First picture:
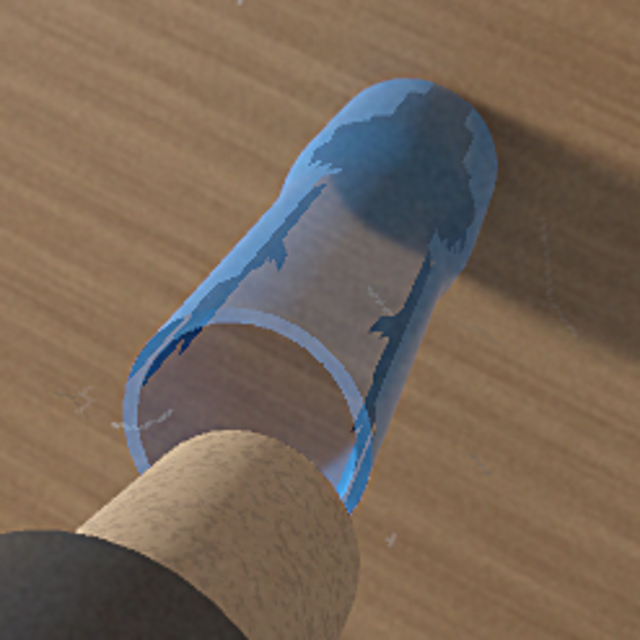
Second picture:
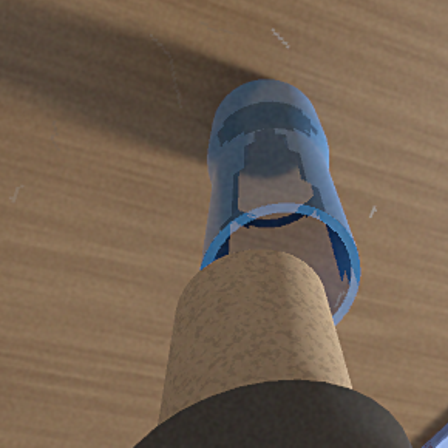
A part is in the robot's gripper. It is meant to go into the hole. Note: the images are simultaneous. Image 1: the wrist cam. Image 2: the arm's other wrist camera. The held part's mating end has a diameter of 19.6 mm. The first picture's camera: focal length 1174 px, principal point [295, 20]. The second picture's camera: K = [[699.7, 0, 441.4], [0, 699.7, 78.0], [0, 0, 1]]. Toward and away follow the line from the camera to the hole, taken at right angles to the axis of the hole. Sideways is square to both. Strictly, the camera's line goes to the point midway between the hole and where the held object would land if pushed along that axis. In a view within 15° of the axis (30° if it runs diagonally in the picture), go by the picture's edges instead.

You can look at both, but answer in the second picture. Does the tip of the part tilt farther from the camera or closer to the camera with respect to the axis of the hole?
Closer
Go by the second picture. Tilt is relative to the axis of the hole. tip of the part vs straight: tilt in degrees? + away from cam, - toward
-8.0°
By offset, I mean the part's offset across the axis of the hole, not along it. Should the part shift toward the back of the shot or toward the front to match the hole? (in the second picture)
Toward the back
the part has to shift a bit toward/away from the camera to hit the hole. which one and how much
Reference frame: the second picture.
away, 2.2 mm
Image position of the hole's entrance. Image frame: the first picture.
[244, 431]
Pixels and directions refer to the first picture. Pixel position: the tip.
[243, 549]
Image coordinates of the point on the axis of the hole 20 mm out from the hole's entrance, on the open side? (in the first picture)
[157, 571]
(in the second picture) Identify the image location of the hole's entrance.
[282, 278]
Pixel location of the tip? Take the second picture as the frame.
[253, 313]
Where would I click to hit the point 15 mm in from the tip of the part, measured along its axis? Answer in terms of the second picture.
[258, 401]
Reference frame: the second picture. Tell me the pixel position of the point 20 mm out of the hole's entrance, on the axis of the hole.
[290, 355]
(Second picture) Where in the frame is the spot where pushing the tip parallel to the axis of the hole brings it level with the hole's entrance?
[252, 267]
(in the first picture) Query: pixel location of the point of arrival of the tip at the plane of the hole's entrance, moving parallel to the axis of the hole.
[289, 461]
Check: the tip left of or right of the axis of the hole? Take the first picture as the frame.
Right
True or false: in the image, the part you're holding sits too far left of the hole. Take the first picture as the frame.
False
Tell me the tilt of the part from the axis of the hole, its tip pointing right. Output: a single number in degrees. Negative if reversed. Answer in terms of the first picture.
4.8
